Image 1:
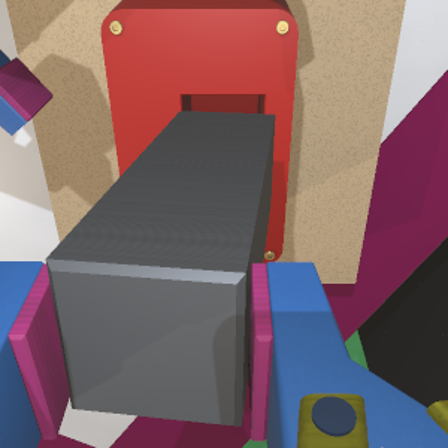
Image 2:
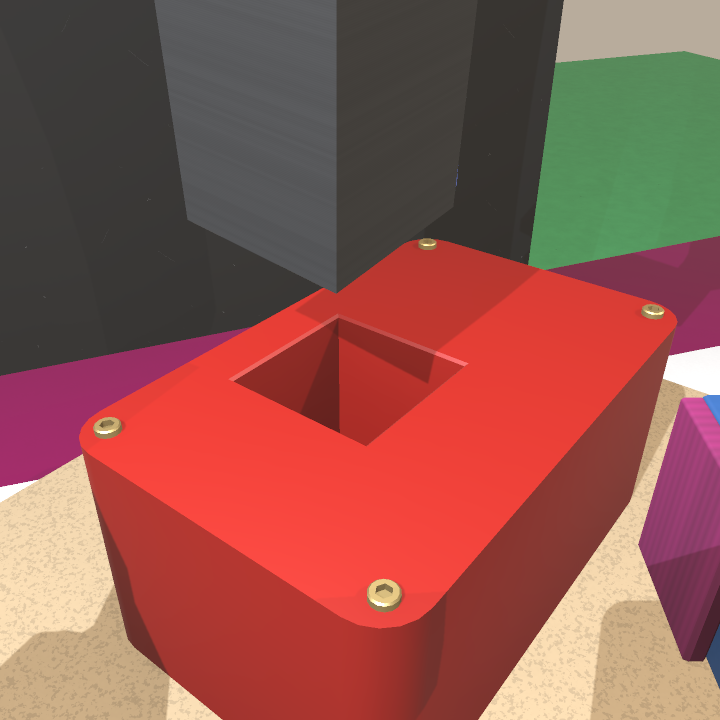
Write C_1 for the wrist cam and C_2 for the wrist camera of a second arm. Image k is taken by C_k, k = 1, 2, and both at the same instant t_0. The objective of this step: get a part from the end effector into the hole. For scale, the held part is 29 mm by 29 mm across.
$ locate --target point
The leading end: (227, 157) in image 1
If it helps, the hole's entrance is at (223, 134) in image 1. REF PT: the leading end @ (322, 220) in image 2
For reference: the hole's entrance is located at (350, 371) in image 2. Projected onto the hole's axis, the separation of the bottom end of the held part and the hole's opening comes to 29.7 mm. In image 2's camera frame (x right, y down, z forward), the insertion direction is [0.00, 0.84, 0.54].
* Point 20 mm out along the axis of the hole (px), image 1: (222, 158)
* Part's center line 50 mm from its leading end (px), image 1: (200, 224)
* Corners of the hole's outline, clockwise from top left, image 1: (181, 95), (264, 95), (261, 170), (185, 170)
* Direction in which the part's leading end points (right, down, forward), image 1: [0.13, -0.45, 0.88]
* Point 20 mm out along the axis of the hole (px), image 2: (350, 269)
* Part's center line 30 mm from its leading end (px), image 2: (320, 18)
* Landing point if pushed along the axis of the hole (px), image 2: (326, 379)
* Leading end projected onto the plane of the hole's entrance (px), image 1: (227, 122)
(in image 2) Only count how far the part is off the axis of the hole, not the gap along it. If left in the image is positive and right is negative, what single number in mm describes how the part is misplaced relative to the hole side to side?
+4 mm
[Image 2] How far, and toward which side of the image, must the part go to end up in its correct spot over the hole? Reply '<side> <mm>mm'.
right 4mm
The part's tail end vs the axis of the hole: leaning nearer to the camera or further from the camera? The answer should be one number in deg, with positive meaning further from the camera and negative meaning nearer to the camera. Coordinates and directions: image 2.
-10
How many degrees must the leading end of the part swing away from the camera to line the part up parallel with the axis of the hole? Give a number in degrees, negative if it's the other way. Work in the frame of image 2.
-10
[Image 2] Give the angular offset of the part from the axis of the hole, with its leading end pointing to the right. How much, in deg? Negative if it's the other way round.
-1
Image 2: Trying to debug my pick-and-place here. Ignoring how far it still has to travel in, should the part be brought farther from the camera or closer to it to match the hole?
Farther
